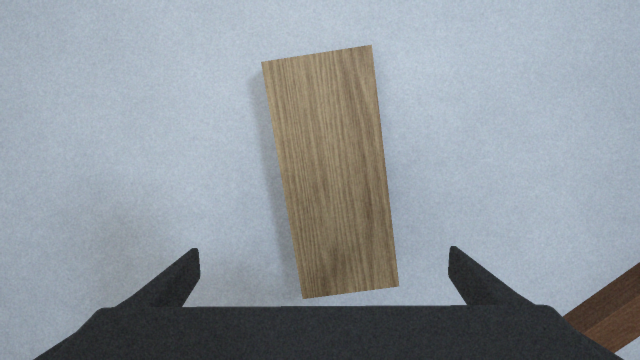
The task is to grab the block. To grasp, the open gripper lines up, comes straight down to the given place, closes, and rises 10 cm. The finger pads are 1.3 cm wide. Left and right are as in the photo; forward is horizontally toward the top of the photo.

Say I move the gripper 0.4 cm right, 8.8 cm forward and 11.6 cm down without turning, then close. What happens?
It slips out as the fingers close.

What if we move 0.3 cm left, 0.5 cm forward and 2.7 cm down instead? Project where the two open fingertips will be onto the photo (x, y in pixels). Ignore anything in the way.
(208, 226) and (423, 224)

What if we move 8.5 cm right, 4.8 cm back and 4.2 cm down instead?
(396, 313) and (584, 312)
